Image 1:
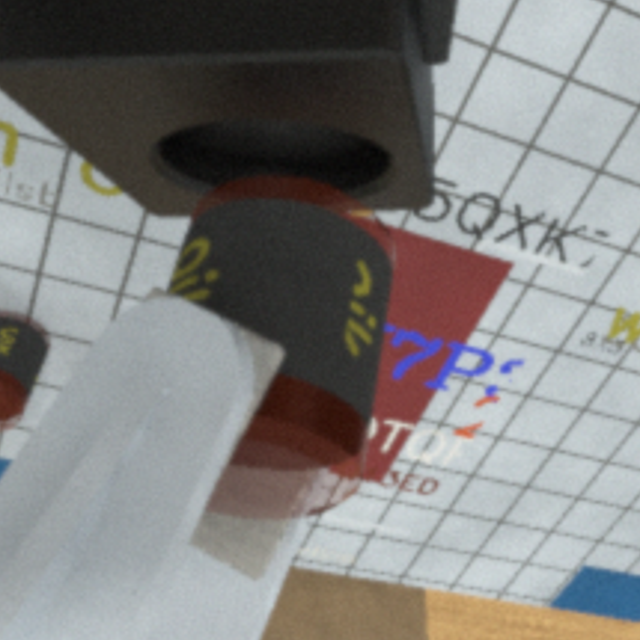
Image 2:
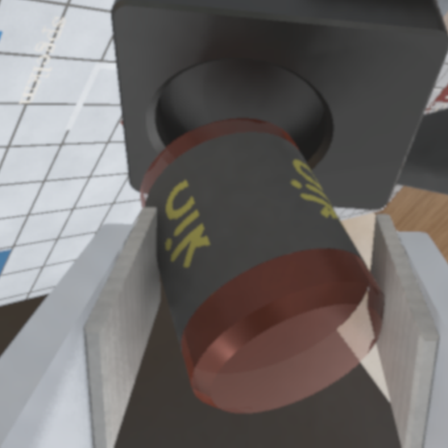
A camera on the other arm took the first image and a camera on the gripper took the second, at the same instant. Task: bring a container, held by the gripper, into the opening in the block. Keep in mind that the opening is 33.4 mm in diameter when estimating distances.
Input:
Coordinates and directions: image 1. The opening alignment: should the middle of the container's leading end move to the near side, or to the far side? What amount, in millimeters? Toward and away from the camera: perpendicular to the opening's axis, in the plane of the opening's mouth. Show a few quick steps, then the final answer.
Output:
Image 1: leading end at (297, 233), opening at (277, 168)
Image 2: leading end at (219, 174), opening at (240, 131)
Let g be the gap along the axis, d the offset away from image 1's camera, and s the offset to the right in image 1
s ≈ 3.2 mm
In image 1 it looks 9.5 mm out along the axis: 0.94 g + 0.35 d = 9.5
In image 2 it looks -3.3 mm across the axis (right is positive): -0.97 d - 0.24 s = -3.3
Solving: g = 9.1 mm, d = 2.6 mm
Answer: 2.6 mm to the near side

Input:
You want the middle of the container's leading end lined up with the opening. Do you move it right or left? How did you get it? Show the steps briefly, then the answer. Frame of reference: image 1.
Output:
Leading end at (297, 233), opening at (277, 168)
Gap along the axis ≈ 9.1 mm
Pushed straight in, it lands at (299, 175)
Its miss has a component of 22.0 px right
Scale that way ≈ 6.82 px/mm
Offset = 22.0 / 6.82 = 3.2 mm
Answer: Left

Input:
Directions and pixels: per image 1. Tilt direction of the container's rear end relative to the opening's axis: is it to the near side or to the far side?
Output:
Near side

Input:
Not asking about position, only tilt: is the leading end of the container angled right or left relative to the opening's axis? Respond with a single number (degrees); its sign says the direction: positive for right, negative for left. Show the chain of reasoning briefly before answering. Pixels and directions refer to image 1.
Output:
Leading end at (297, 233)
30 mm back along its center line: (253, 417)
If it were straight, that would be at (289, 439)
The difference has a component of 36.9 px left
At about 7.71 px/mm, that's 36.9 / 7.71 = 4.8 mm
Its rear end leans asin(4.8 / 30) = 9° that way, so its leading end points right
Answer: 9
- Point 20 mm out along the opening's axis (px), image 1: (271, 300)
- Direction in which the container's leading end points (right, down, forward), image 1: [0.06, -0.78, 0.62]
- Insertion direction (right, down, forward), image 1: [-0.03, -0.95, 0.30]
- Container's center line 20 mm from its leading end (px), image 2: (255, 259)
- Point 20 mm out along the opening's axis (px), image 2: (234, 215)
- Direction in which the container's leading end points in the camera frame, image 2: [-0.37, -0.63, 0.68]
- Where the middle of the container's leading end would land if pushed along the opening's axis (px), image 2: (222, 139)

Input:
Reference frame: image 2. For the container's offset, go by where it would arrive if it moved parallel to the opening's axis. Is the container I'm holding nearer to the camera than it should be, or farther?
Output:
It's farther than it should be.

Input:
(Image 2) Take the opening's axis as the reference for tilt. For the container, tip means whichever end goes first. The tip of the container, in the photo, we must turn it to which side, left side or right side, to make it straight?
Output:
right

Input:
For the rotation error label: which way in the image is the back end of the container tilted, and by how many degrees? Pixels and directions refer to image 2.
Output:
Right, 21°
